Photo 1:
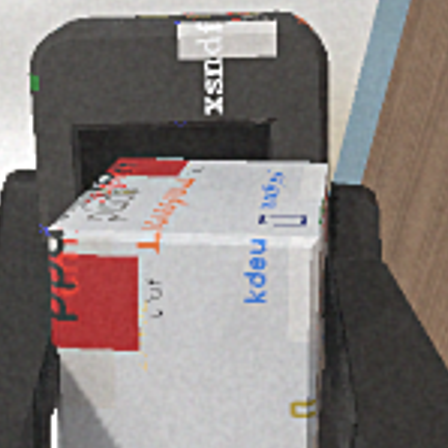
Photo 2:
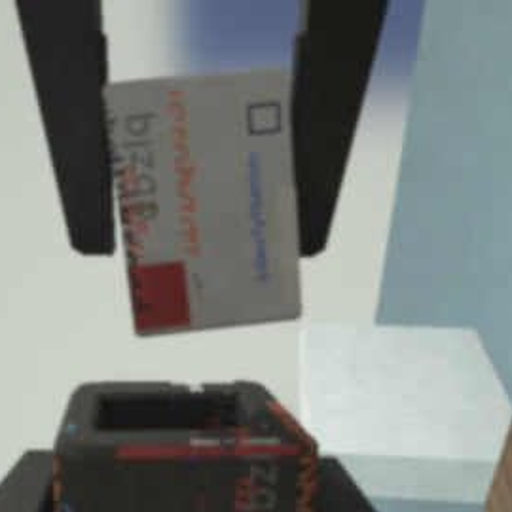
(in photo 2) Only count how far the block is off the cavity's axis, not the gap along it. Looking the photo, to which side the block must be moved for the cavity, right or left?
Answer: Left
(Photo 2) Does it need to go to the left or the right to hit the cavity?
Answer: left
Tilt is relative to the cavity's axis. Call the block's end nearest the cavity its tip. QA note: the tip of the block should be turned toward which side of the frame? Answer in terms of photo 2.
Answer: Left
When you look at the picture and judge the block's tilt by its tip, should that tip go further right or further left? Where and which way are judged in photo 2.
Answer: The tip should go further left.
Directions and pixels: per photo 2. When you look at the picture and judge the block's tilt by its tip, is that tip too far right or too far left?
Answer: The tip is too far right.
